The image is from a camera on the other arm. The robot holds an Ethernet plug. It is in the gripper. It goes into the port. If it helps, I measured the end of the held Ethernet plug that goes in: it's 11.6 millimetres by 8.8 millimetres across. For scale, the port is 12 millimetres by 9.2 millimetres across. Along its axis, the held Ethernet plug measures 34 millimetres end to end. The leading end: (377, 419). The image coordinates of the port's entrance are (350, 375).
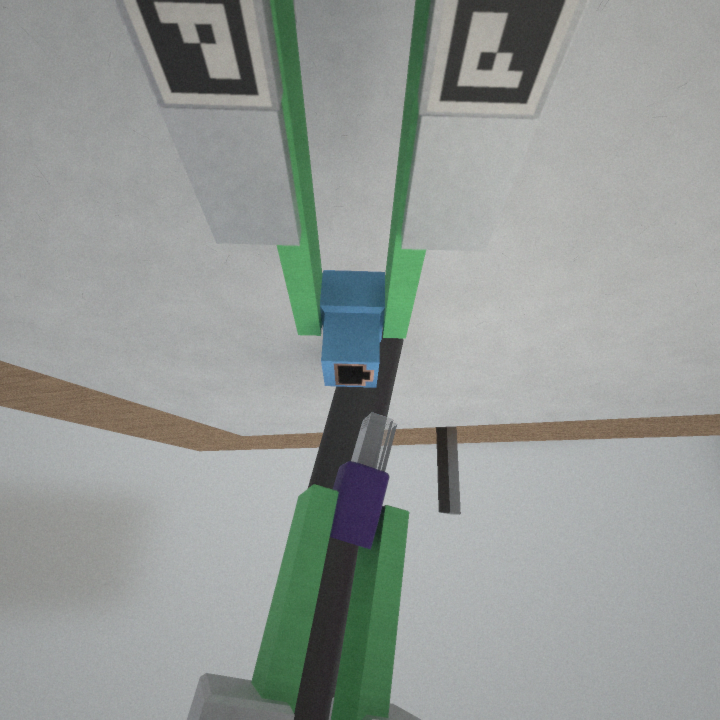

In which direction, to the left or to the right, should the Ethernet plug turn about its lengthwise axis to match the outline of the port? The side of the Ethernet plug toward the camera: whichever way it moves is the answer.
left
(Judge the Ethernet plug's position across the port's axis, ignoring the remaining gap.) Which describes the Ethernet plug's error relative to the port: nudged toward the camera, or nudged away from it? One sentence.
It's nudged away from the camera.
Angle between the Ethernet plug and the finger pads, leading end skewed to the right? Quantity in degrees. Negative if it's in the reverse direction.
2
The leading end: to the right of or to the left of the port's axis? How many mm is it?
right, 8.3 mm
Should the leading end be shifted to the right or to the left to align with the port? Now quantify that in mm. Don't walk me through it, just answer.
left, 8.3 mm
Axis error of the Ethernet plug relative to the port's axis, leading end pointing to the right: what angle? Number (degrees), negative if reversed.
15
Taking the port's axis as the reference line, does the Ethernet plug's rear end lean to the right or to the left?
left
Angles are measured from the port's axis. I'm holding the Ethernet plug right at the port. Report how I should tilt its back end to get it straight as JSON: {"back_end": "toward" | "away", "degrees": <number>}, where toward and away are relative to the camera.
{"back_end": "toward", "degrees": 5}
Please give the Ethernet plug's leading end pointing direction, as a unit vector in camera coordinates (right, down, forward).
[0.28, -0.88, 0.38]
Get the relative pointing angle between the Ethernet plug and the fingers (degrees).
12°
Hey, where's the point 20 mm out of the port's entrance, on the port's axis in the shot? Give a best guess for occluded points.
(347, 443)
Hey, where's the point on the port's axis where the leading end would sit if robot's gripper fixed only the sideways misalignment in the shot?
(349, 407)
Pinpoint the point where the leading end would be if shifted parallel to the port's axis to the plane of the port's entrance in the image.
(377, 388)
